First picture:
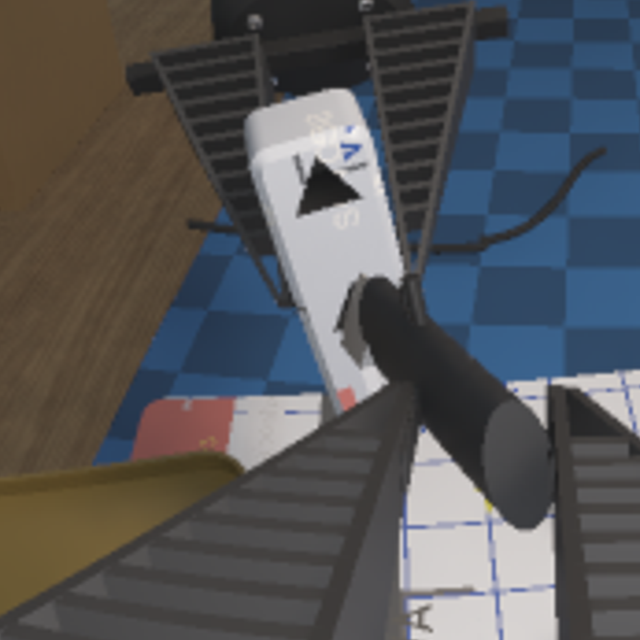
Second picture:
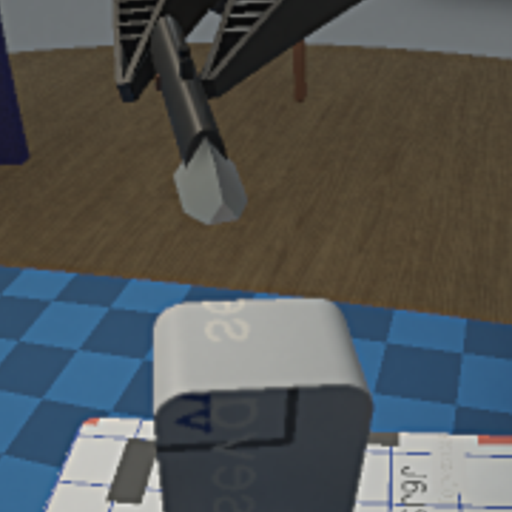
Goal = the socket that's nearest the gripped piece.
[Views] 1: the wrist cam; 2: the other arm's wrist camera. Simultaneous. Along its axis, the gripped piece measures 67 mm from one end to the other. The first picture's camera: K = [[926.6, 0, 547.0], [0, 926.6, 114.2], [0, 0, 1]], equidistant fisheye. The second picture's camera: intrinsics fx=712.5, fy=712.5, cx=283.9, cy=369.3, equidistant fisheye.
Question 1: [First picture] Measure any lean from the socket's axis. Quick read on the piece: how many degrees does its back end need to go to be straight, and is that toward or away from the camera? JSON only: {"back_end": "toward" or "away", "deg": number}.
{"back_end": "away", "deg": 17}
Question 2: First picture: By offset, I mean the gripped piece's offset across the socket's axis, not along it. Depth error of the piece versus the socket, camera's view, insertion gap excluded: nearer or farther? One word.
nearer
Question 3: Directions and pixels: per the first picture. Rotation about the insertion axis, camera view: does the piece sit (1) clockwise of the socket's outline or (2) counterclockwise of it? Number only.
1
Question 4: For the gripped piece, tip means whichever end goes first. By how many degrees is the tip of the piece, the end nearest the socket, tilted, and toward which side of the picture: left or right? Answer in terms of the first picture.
10° to the left
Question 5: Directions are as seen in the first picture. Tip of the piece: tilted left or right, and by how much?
Left by 10°
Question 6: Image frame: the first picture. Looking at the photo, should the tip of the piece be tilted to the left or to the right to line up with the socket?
To the right.
